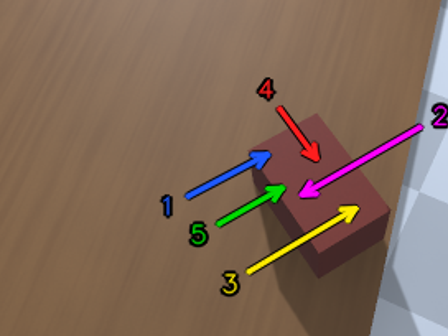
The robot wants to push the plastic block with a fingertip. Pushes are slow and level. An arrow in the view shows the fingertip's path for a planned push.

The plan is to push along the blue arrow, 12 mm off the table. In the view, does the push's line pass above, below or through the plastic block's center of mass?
Above it

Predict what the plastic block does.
It slides, and turns clockwise by about 20° (seen from above).
